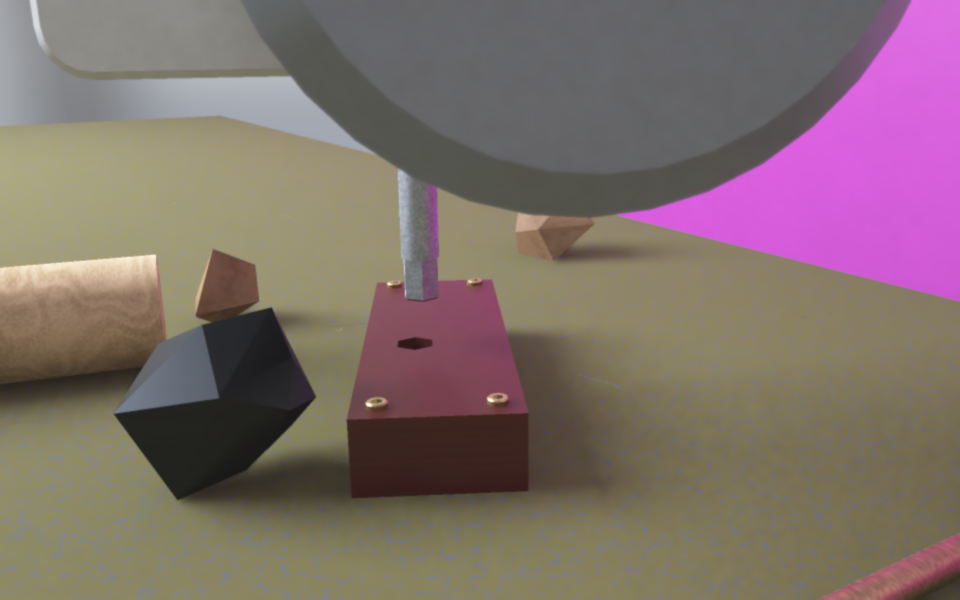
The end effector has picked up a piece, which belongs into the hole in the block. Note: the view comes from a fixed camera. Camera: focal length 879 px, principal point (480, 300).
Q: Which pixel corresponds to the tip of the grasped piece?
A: (421, 297)

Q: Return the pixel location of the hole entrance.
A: (415, 343)

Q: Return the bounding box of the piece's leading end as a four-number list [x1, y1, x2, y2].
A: [407, 293, 436, 301]

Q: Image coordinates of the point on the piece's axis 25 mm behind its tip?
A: (418, 192)

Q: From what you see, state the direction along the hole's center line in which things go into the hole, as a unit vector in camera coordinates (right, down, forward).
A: [0.02, 0.96, 0.28]

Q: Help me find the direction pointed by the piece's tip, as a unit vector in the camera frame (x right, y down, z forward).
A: [0.02, 0.96, 0.28]

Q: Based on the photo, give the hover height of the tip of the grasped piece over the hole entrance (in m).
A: 0.0115 m

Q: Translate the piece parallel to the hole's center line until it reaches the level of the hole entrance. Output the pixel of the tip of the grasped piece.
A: (423, 343)

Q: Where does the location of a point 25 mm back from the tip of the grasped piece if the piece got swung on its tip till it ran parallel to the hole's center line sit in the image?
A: (418, 192)

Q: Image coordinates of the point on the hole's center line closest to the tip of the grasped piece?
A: (413, 297)

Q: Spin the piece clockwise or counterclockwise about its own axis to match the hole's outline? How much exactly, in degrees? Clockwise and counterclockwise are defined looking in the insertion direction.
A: clockwise, 5 deg

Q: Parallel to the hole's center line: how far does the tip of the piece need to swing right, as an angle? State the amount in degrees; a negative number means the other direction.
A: 0

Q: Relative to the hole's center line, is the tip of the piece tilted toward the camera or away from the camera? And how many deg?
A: 0 deg
